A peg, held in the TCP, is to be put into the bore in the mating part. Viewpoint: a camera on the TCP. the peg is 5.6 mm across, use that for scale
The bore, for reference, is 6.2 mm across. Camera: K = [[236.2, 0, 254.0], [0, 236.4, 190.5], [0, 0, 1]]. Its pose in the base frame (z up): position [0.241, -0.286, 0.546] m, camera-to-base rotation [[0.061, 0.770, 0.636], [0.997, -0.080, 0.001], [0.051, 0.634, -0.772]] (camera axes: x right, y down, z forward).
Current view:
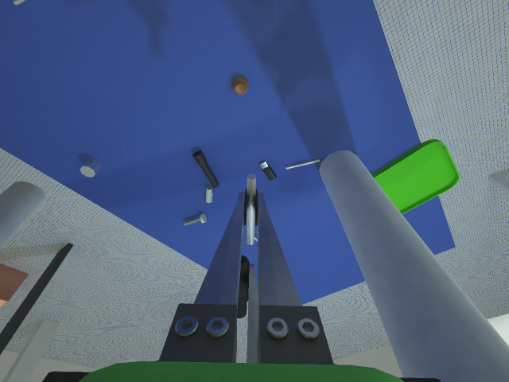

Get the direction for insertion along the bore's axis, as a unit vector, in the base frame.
[0.95, -0.10, 0.28]
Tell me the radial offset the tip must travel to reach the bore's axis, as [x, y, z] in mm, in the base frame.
[-3.2, -8.0, 7.8]
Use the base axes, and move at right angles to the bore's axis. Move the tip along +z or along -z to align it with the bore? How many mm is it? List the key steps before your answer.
Move right ≈ -8.0 mm, along [0.10, 0.99, 0.04]
Move to the far side ≈ -8.4 mm, along [0.28, 0.01, -0.96]
z: -8.0 × 0.04 + -8.4 × -0.96 = 7.7 mm
Answer: +z, 7.7 mm
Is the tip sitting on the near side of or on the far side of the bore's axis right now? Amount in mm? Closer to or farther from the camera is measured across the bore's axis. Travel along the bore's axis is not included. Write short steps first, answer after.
Tip at (250, 242), bore at (239, 259)
Gap along the axis ≈ 10.3 mm
Pushed straight in, it lands at (250, 252)
Its miss has a component of 6.9 px to the far side
Scale that way ≈ 0.83 px/mm
Offset = 6.9 / 0.83 = 8.3 mm
Answer: Far side, 8.3 mm
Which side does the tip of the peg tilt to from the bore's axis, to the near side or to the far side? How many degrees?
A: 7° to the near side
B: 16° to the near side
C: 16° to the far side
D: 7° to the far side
C
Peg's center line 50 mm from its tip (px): (251, 192)
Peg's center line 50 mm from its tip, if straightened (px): (252, 182)
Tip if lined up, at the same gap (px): (239, 248)
